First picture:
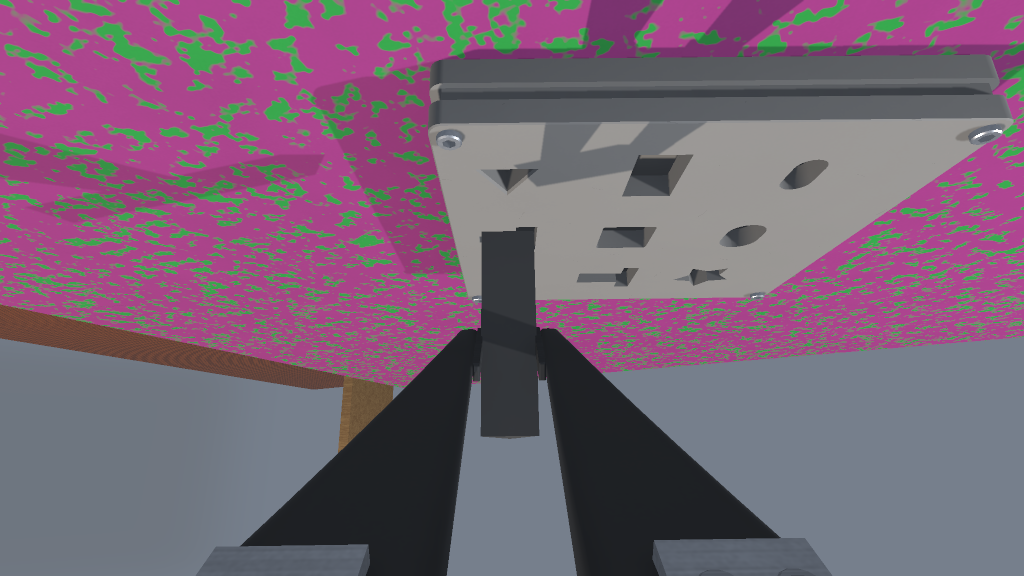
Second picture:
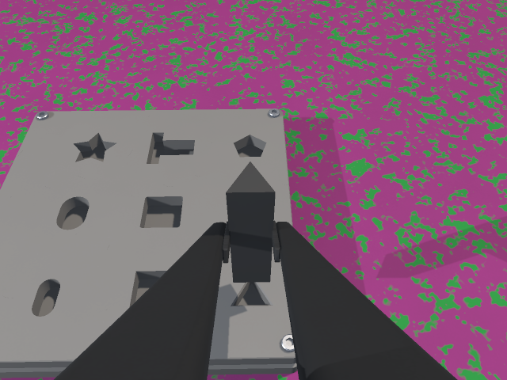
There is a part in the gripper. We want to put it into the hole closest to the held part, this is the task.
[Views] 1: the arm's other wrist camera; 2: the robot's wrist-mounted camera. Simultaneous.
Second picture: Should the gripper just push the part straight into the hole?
Yes. It's lined up and straight, so slide it straight in.
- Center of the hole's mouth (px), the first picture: (506, 178)
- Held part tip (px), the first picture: (507, 237)
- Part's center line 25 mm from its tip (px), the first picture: (508, 320)
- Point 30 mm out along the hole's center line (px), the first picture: (508, 272)
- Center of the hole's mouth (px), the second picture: (251, 294)
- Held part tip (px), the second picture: (251, 272)
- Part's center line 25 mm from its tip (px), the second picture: (251, 238)
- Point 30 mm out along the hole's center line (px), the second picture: (251, 258)
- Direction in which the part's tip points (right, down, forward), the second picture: [0.00, 0.64, 0.77]
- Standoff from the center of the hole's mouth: 19.2 mm
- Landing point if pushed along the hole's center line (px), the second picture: (251, 294)
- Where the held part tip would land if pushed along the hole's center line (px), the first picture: (506, 178)
